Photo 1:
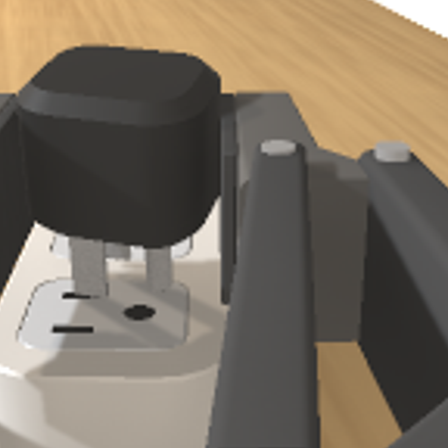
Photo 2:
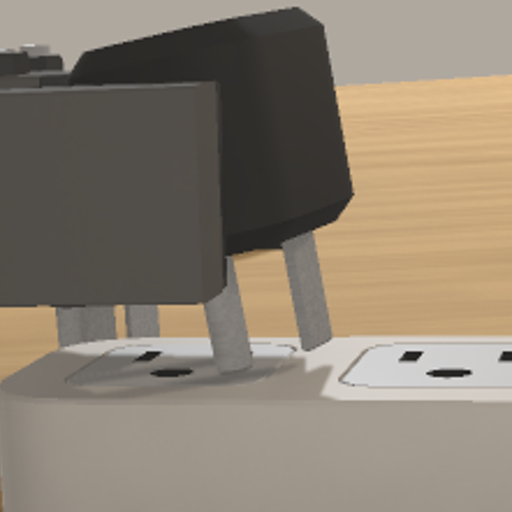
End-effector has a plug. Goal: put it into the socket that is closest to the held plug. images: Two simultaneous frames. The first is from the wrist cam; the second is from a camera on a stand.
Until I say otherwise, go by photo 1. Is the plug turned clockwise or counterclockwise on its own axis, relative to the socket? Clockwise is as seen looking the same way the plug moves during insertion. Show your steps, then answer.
Across its tip, its midline runs from (88, 273) to (171, 287)
Matched to the socket, that would run from (85, 279) to (173, 280)
So it's rolled about 15° clockwise
So: Clockwise
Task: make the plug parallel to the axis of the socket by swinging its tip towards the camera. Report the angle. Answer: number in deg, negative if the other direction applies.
9
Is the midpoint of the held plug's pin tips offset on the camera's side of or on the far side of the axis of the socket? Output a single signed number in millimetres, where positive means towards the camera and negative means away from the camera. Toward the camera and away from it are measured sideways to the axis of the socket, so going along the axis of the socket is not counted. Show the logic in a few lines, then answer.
Photo 1: tip at (129, 280), socket at (106, 312)
Photo 2: tip at (257, 360), socket at (183, 364)
Let g be the gap along the axis, d the offset away from photo 1's camera, and s the offset to the right in photo 1
s ≈ 4.5 mm
In photo 1 it looks 5.7 mm out along the axis: 0.88 g + 0.47 d - 0.01 s = 5.7
In photo 2 it looks 9.5 mm across the axis (right is positive): 0.99 d - 0.15 s = 9.5
Solving: g = 1.0 mm, d = 10.3 mm
So: -10.3
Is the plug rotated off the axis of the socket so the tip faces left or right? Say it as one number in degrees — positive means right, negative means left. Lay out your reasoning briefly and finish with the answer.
Tip at (129, 280)
30 mm back along its center line: (121, 134)
If it were straight, that would be at (123, 124)
The difference has a component of 2.8 px left
At about 5.82 px/mm, that's 2.8 / 5.82 = 0.5 mm
Its back end leans asin(0.5 / 30) = 1° that way, so its tip points right
So: 1
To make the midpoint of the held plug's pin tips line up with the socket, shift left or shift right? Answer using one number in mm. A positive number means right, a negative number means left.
-4.5
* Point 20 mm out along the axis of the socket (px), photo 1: (100, 206)
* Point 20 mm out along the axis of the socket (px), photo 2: (176, 209)
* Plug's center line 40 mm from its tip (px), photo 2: (194, 42)
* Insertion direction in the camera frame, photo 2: [0.05, 0.95, 0.29]
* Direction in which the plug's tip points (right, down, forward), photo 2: [0.21, 0.95, 0.25]
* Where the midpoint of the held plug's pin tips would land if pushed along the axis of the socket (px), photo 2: (257, 368)
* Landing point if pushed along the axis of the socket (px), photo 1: (129, 285)
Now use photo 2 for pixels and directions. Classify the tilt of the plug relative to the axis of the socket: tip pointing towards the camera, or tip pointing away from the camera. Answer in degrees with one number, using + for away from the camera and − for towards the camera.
-2
